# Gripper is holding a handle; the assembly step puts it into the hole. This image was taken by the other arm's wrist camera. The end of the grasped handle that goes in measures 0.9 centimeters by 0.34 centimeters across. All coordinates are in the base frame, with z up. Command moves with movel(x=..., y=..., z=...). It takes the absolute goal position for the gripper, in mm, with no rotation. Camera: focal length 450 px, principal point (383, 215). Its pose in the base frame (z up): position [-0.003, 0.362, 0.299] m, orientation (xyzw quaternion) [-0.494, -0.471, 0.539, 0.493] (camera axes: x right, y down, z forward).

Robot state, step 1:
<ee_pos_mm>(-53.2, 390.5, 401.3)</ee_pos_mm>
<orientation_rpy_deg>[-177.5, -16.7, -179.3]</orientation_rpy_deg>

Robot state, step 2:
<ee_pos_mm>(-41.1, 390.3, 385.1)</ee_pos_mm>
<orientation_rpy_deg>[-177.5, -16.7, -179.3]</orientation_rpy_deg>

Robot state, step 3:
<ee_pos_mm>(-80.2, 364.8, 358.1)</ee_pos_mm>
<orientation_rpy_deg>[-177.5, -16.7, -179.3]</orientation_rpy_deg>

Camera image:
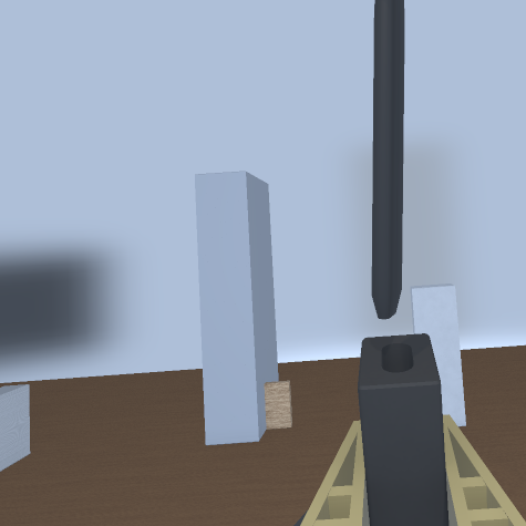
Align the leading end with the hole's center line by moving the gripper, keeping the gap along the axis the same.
movel(x=-81.7, y=366.0, z=358.5)
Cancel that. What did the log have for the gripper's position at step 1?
(-53.2, 390.5, 401.3)
